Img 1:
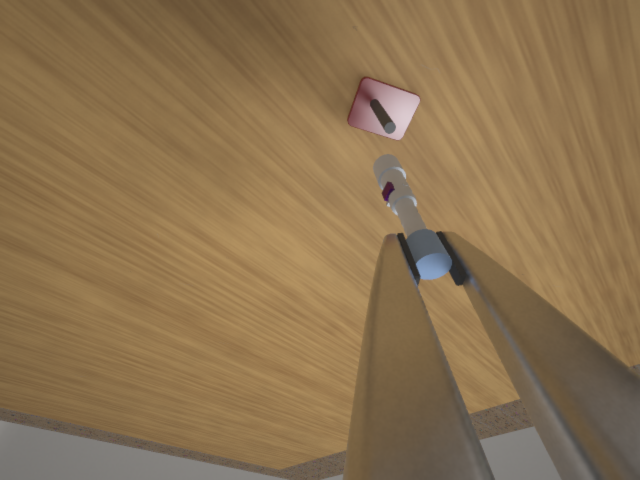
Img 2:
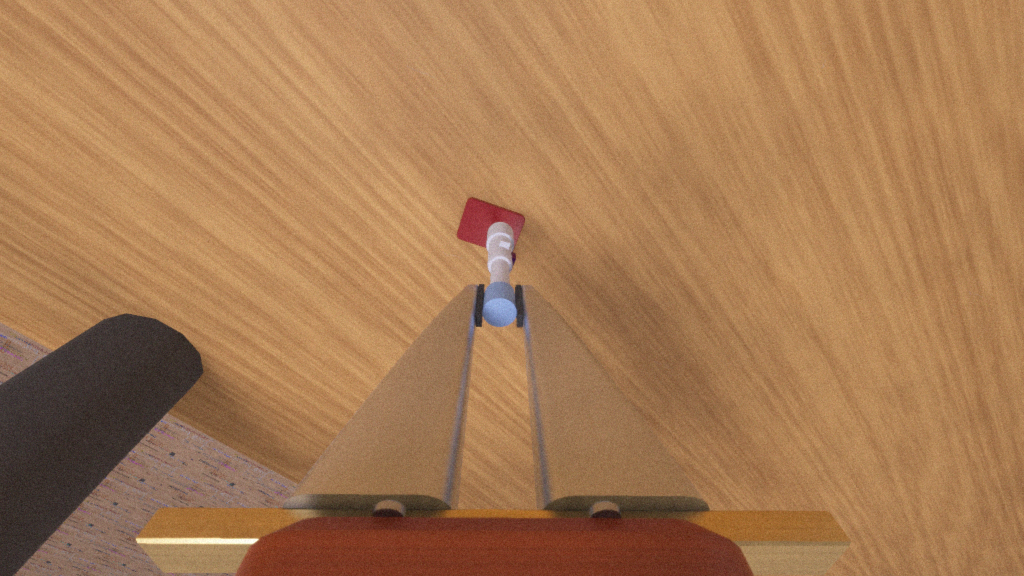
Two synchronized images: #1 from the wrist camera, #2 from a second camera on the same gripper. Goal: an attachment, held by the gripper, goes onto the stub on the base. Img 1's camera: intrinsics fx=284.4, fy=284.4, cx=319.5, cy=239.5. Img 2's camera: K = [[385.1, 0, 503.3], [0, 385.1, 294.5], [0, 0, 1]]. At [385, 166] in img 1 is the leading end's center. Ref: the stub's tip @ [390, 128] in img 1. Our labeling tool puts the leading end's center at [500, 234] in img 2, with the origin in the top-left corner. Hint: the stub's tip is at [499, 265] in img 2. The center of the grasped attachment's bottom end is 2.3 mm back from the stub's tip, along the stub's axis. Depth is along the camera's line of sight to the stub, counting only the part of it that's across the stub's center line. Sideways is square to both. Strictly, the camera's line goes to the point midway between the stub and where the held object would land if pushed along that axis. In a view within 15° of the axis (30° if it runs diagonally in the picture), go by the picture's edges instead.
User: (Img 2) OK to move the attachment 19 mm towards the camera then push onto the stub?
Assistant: No. That move goes the wrong way. Shift the attachment 19 mm away from the camera. Then push it straight on.
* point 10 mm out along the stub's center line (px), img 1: [394, 135]
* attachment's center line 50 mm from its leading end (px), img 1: [412, 222]
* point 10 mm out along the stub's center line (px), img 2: [499, 273]
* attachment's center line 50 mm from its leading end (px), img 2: [499, 280]
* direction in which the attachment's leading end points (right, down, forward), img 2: [0.00, -0.51, 0.86]
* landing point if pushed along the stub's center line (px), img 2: [500, 232]
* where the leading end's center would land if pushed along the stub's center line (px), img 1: [384, 164]
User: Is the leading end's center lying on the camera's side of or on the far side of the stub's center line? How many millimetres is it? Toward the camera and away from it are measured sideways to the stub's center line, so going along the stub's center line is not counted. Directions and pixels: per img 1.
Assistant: far side, 16 mm
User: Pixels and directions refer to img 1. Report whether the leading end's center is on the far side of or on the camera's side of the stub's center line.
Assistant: far side
